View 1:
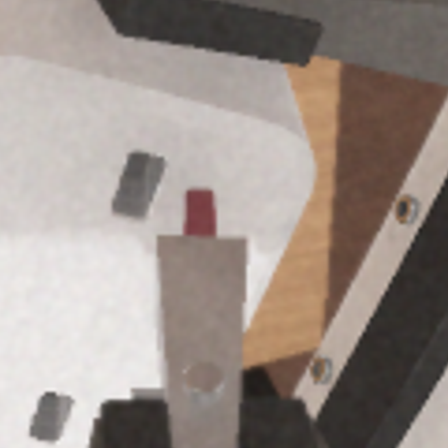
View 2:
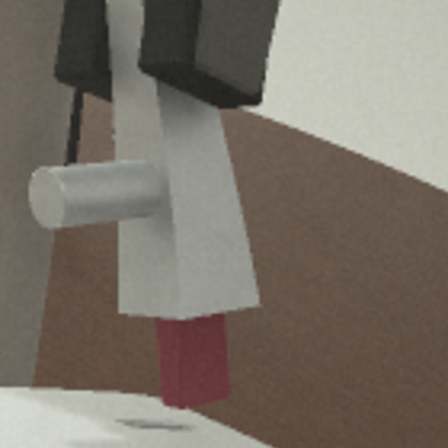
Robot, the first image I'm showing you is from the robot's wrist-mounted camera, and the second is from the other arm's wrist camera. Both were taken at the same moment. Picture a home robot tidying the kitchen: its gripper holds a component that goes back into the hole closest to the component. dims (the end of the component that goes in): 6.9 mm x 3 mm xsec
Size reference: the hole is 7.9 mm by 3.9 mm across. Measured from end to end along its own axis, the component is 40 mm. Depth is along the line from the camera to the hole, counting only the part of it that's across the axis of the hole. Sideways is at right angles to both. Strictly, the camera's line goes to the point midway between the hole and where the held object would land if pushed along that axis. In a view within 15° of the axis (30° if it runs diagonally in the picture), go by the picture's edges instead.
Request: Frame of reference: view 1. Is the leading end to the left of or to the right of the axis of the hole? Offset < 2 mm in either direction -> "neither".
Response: Right

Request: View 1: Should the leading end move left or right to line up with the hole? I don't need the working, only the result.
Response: Left

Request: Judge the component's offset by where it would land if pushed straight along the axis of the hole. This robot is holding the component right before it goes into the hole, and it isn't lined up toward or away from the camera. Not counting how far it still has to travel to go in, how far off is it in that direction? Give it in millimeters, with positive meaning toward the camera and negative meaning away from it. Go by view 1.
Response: -2 mm

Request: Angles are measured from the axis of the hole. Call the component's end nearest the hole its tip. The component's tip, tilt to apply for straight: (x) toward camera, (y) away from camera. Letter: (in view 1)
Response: y

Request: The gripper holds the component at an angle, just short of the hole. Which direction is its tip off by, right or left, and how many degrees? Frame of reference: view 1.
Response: Right, 5 degrees

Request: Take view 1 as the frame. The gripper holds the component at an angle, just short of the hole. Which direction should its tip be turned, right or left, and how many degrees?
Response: Left, 5 degrees

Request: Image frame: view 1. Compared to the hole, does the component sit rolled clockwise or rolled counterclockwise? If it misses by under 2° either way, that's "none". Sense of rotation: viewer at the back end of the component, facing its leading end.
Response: Counterclockwise
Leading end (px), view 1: [198, 212]
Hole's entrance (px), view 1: [138, 187]
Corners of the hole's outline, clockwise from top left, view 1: [131, 151], [168, 160], [144, 222], [108, 213]
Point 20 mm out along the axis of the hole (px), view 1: [147, 304]
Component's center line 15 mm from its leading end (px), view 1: [200, 323]
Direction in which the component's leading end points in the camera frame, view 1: [0.07, -0.82, 0.56]
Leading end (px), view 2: [196, 401]
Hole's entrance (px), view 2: [158, 424]
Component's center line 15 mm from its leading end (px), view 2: [182, 239]
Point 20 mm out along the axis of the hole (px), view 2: [174, 221]
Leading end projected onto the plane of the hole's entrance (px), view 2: [192, 438]
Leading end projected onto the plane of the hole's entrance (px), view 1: [196, 194]
